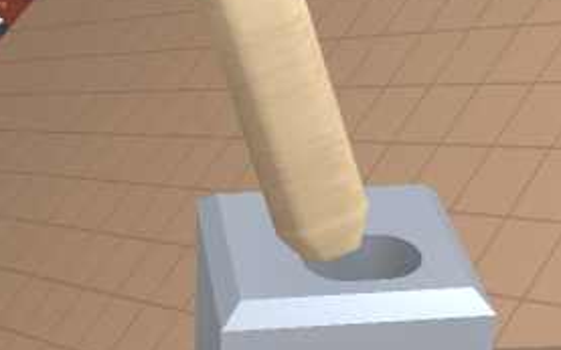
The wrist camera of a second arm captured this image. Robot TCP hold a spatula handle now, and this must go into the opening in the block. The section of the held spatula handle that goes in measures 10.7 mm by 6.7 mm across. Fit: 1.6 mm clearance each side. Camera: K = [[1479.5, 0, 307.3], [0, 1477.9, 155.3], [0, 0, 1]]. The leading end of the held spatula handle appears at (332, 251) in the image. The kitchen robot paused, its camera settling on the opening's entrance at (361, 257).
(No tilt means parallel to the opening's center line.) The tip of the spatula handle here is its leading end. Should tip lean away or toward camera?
away

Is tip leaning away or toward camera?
toward

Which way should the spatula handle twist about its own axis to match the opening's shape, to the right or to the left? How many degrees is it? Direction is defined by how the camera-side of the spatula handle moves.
4° left

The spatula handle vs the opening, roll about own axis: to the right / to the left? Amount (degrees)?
4° right

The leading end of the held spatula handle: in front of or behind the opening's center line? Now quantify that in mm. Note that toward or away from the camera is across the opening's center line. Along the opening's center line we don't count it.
4 mm in front

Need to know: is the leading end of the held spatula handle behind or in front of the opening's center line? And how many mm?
4 mm in front

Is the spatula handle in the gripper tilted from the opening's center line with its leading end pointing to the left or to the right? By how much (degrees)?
19° right

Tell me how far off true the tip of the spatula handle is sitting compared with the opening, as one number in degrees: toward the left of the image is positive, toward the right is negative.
-19°
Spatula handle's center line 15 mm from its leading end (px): (293, 127)
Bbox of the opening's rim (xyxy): [301, 234, 422, 281]
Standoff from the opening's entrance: 3 mm
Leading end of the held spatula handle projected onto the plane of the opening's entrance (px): (331, 274)
